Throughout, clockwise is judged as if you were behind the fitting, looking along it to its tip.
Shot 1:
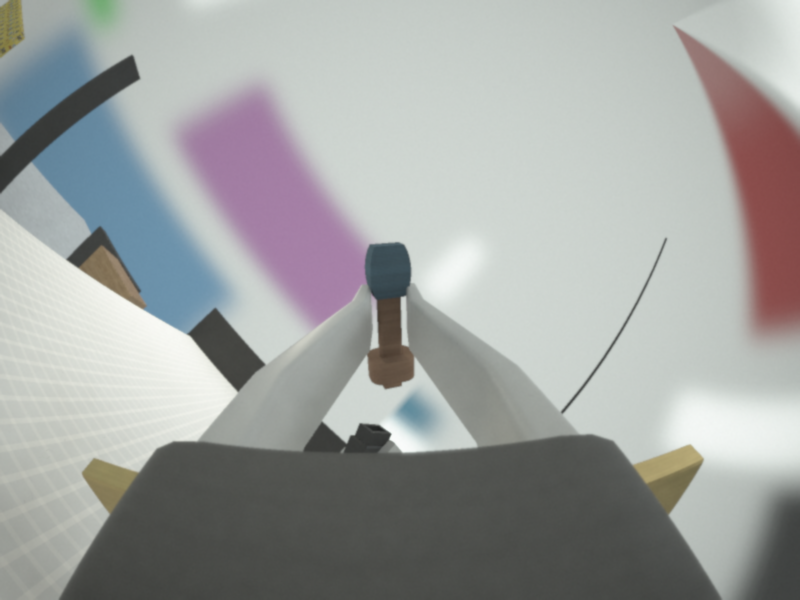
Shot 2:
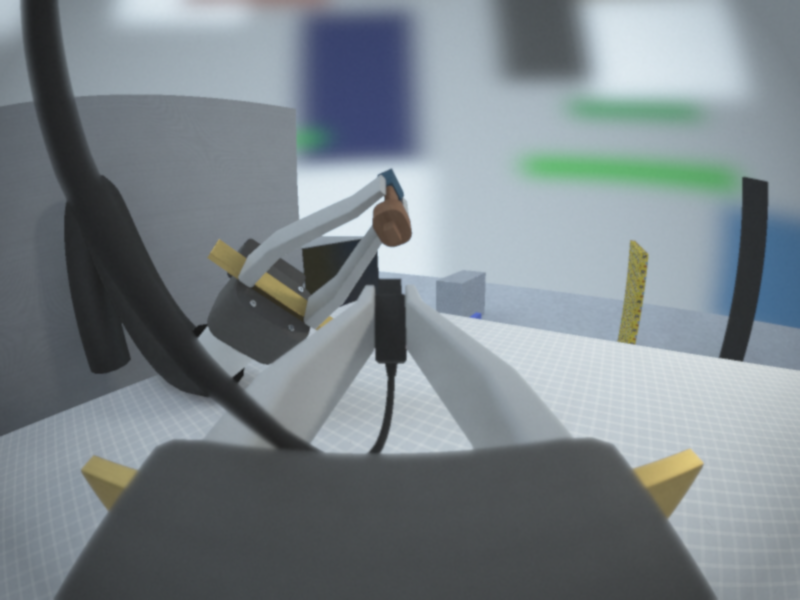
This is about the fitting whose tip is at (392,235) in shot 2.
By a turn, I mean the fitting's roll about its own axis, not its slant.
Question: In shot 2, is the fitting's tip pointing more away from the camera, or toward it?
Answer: Toward

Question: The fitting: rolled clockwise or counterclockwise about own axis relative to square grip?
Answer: Counterclockwise
